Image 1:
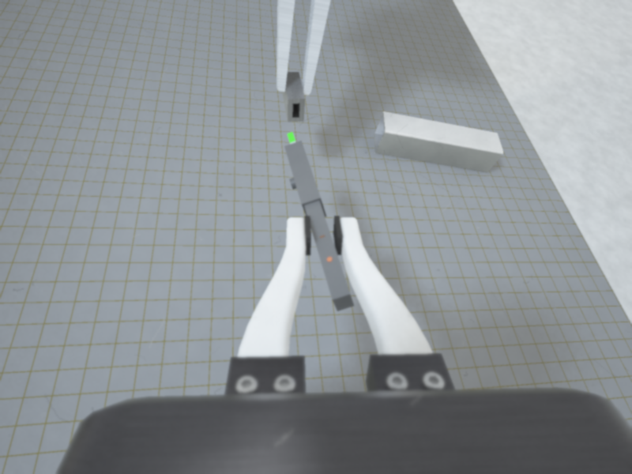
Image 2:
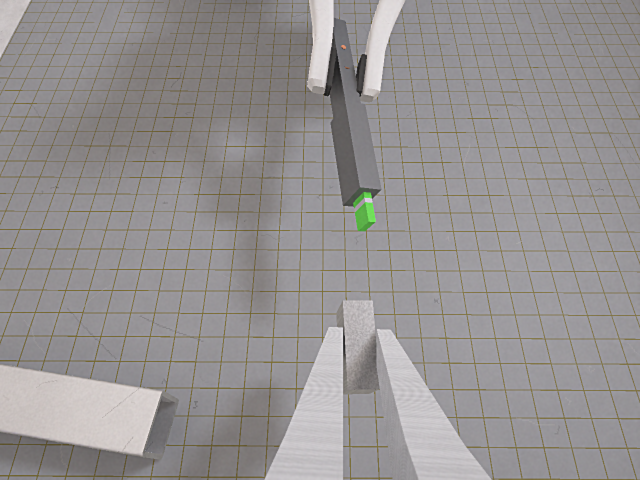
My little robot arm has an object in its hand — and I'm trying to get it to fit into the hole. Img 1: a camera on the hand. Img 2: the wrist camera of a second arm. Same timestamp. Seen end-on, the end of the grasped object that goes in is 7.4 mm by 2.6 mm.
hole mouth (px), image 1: (296, 110)
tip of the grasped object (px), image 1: (291, 138)
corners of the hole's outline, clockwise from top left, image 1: (292, 103), (300, 103), (299, 117), (292, 117)
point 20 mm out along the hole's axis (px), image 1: (301, 136)
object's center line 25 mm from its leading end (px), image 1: (303, 176)
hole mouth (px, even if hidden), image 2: (353, 306)
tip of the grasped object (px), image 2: (366, 226)
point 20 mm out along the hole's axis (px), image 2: (349, 245)
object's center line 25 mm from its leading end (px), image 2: (355, 159)
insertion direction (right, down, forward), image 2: [0.03, 0.91, -0.41]
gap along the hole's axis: 25 mm
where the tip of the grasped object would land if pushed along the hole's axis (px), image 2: (373, 304)
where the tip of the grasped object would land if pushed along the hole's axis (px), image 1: (285, 105)
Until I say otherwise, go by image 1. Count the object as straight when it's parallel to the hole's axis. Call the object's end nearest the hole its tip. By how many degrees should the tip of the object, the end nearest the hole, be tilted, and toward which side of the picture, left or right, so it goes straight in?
5° to the right
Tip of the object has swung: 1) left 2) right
1
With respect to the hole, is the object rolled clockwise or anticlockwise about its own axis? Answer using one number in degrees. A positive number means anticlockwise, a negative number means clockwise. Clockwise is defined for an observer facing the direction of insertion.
17
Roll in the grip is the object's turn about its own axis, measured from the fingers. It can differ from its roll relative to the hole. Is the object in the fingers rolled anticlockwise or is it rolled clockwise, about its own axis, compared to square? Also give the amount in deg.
15° anticlockwise
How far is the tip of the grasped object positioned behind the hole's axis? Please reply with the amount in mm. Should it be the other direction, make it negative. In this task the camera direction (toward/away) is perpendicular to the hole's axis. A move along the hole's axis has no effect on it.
-4
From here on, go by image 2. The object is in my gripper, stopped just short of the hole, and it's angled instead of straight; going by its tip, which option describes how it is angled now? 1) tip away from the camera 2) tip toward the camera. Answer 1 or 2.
1
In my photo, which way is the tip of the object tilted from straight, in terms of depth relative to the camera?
Away from the camera
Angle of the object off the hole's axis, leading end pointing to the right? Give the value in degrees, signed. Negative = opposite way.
4
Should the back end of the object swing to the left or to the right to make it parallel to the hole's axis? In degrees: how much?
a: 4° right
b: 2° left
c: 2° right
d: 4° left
a
